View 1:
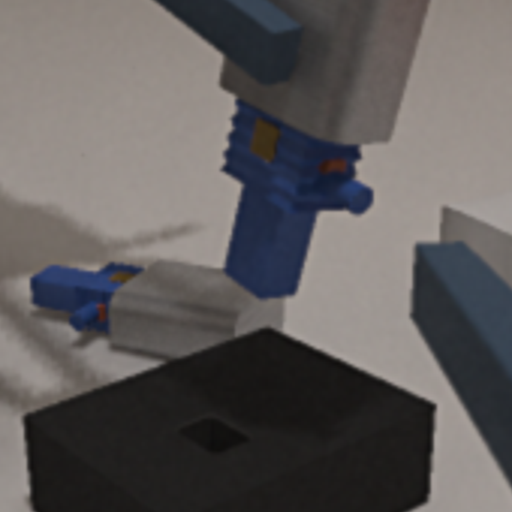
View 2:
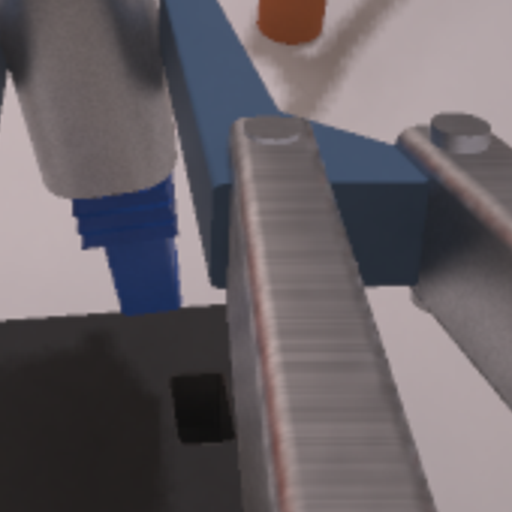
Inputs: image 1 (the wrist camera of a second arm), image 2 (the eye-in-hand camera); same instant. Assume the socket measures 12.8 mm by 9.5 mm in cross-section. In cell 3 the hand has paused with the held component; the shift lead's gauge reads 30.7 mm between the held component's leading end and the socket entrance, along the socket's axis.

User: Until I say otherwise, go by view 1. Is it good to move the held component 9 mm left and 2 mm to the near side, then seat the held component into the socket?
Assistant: No. Swing the held component's top 13° left, pivoting on its tip. Twist it 4° counterclockwise, as seen from its top. Then make that move, and push it straight in.
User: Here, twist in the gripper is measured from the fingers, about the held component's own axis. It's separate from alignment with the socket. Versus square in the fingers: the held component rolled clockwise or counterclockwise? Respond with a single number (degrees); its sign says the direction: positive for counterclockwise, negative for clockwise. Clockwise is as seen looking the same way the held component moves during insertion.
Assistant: -1
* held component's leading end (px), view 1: (259, 283)
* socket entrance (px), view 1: (213, 432)
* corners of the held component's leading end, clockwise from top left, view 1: (222, 272), (258, 268), (296, 295), (259, 299)
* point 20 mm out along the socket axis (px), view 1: (211, 341)
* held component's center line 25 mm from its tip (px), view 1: (290, 157)
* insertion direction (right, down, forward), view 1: [0.05, 0.91, 0.42]
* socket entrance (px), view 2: (201, 406)
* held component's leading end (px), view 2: (150, 283)
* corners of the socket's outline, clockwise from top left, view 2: (169, 374), (222, 370), (236, 439), (179, 443)
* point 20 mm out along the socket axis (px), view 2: (206, 341)
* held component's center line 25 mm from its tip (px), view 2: (120, 160)
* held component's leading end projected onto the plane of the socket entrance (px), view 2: (149, 388)
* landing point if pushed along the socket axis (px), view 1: (259, 426)
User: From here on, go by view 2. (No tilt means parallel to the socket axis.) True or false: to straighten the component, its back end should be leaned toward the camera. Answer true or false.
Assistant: true
